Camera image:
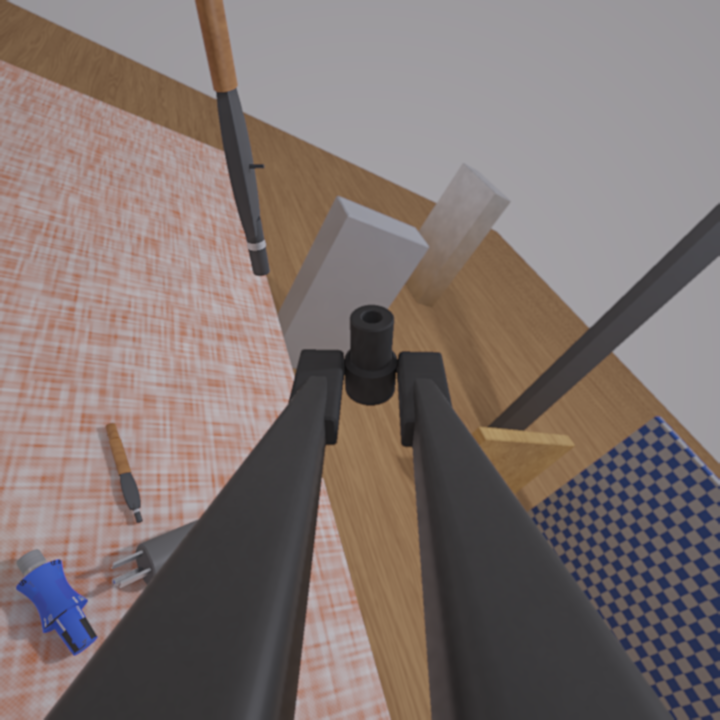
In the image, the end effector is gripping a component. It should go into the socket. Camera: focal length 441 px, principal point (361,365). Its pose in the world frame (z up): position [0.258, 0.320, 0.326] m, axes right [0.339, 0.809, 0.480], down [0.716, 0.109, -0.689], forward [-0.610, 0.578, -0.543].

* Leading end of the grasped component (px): (261,272)
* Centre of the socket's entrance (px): (372,316)
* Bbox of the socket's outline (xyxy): [361, 310, 382, 322]
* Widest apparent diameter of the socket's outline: 21 px
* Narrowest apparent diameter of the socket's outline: 13 px
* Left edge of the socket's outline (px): (361,317)
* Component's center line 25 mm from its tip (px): (241,170)
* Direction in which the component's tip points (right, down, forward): [0.02, 0.74, 0.67]
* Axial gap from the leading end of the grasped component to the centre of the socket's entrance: 0.001 m
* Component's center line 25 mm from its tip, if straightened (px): (244,170)
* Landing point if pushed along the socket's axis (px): (261,274)

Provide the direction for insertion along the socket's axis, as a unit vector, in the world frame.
[0.11, 0.47, -0.88]

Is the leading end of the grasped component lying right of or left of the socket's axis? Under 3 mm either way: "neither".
Left

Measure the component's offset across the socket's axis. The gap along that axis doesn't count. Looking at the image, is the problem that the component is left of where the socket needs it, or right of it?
It's left of it.

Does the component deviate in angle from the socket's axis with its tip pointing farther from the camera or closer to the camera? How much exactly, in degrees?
1 deg closer

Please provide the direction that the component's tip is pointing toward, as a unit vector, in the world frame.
[0.13, 0.48, -0.87]

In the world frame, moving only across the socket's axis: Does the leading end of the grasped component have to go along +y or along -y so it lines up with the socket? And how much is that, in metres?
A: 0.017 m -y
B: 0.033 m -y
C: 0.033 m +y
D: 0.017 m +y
D

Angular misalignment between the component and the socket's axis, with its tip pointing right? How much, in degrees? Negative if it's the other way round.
1

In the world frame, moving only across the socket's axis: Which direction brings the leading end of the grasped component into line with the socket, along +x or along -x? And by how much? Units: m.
0.026 m +x

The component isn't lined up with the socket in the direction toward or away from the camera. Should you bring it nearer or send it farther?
Nearer

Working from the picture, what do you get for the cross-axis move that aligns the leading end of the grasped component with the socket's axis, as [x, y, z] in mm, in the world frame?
[26.0, 16.5, 12.0]
